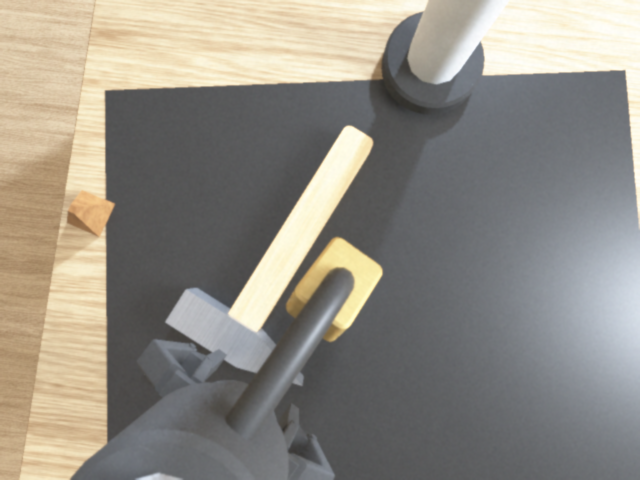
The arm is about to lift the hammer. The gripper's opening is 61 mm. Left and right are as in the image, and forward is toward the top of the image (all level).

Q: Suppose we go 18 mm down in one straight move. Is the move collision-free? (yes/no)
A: yes
